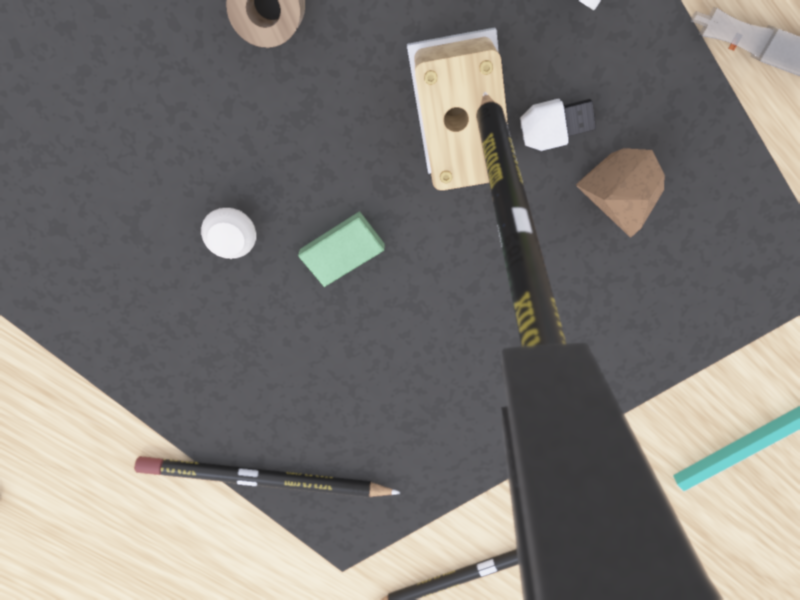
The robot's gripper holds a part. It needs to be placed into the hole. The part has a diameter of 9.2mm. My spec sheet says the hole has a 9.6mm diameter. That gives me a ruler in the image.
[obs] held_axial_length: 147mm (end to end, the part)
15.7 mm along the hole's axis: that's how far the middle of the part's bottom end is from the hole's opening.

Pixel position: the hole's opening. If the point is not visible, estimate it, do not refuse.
(456, 119)
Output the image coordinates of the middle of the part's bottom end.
(484, 93)
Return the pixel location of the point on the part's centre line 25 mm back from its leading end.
(492, 125)
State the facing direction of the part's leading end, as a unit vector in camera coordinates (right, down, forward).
[-0.01, -0.64, 0.77]
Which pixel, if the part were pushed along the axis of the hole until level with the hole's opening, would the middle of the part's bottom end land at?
(480, 81)
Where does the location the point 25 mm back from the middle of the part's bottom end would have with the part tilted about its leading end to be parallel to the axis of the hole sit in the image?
(492, 114)
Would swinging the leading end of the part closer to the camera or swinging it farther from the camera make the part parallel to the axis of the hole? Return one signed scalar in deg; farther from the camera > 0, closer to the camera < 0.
+9
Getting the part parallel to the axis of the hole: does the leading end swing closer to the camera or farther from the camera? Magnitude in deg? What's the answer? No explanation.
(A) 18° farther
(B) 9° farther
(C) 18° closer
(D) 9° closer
B
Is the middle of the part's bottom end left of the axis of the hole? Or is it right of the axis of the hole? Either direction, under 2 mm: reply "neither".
Right
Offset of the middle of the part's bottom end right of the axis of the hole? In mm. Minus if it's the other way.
+12.4
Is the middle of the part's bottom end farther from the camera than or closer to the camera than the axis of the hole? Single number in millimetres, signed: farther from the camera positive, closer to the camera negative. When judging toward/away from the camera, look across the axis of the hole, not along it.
-10.6
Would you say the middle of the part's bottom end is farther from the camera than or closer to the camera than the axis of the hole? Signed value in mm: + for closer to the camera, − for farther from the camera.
+10.6
